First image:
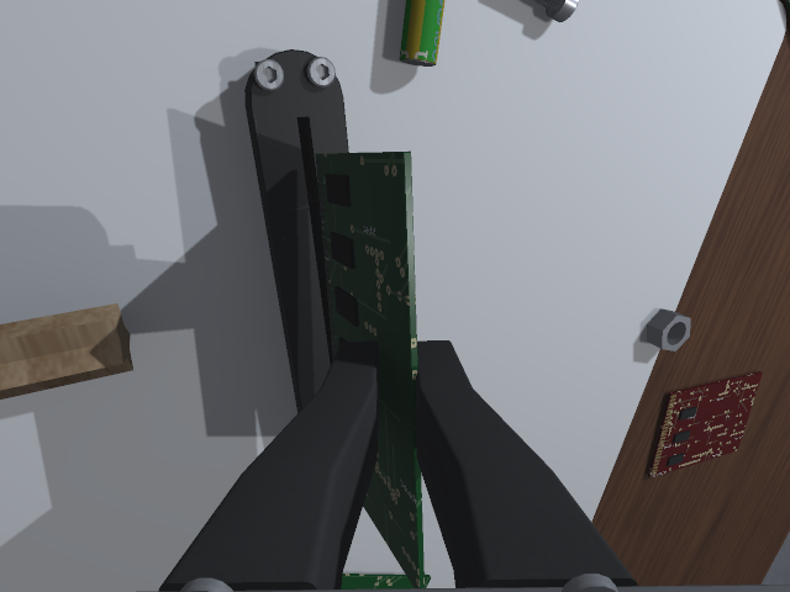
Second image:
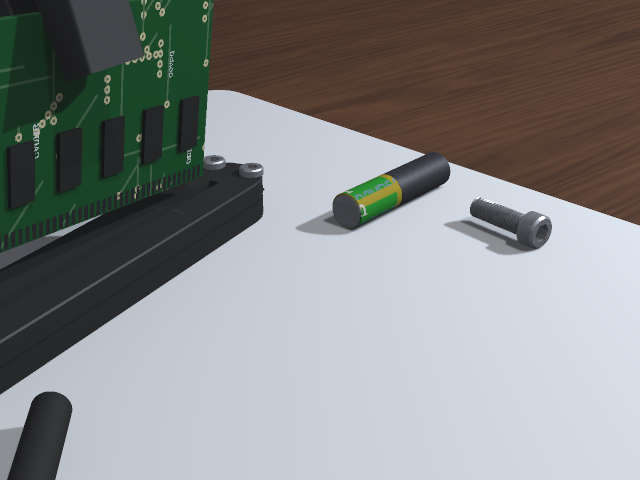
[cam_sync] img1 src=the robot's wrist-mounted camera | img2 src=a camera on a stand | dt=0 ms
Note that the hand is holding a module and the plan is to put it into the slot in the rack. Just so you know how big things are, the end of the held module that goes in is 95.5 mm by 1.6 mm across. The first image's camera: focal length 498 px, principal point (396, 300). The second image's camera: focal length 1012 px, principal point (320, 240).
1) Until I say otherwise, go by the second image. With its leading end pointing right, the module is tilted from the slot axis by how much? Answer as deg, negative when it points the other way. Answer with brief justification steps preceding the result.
Leading end at (71, 224)
30 mm back along its center line: (72, 98)
If it were straight, that would be at (57, 99)
The difference has a component of 15.0 px right
At about 4.69 px/mm, that's 15.0 / 4.69 = 3.2 mm
Its rear end leans asin(3.2 / 30) = 6° that way, so its leading end points left
Final answer: -6
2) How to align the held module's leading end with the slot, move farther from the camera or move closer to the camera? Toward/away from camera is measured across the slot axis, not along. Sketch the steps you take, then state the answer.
The second image: leading end at (71, 224), slot at (101, 246)
The first image: leading end at (332, 329), slot at (326, 292)
Let g be the gap along the axis, d the offset away from the second image's camera, and s the offset to the right in the second image
s ≈ -6.2 mm
In the second image it looks 5.7 mm out along the axis: 0.91 g + 0.42 d + 0.01 s = 5.7
In the first image it looks 9.3 mm out along the axis: 0.4 g - 0.89 d - 0.23 s = 9.3
Solving: g = 8.6 mm, d = -5.0 mm
Final answer: farther
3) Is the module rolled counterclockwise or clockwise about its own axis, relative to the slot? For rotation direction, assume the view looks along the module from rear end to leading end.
clockwise
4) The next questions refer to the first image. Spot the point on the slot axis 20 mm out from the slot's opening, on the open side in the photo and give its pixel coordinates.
(345, 317)
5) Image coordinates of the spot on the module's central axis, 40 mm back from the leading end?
(394, 384)
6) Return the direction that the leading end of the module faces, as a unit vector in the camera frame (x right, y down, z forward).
[-0.44, -0.25, 0.86]
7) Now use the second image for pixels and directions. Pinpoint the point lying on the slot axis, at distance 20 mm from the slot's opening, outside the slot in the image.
(93, 168)
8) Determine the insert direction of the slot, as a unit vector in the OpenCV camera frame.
[0.00, 0.91, 0.42]
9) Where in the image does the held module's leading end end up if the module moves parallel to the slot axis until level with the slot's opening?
(75, 257)
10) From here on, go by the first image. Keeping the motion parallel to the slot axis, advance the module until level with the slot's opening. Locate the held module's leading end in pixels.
(325, 318)
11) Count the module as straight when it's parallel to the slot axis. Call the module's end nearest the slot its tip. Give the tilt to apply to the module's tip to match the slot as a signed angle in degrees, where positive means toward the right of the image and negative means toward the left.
+4°
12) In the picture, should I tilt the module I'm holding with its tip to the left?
No
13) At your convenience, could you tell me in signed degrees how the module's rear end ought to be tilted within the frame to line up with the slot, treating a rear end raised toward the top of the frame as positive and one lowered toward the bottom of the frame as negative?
-5°
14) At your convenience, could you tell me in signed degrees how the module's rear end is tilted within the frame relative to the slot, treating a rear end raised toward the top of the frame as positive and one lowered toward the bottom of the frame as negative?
+5°
